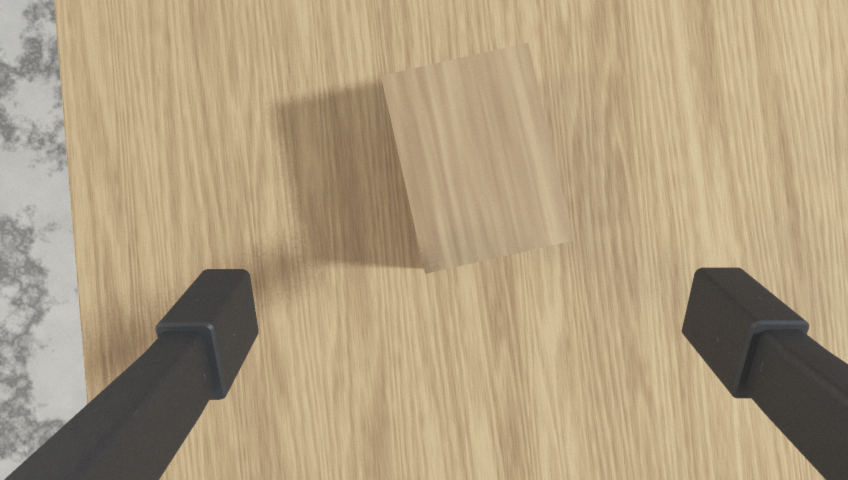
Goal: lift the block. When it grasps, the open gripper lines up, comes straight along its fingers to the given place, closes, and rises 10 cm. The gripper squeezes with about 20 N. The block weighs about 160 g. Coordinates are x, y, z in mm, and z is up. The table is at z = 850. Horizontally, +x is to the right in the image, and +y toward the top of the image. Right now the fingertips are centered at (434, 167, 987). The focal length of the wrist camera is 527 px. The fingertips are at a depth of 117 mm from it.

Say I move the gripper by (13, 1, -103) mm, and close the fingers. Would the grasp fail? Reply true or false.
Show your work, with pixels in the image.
Open fingertips: (364, 278) and (595, 277)
Their height above the table: 34 mm
Way in: clear.
The fingers overlap it by 7 mm from their tips.
They meet a corner or a slope.
That's too steep for friction to hold.
Answer: true

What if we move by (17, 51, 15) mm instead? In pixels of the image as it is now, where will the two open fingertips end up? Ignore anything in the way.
(318, 49) and (805, 46)

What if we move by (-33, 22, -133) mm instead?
(276, 230) and (478, 230)
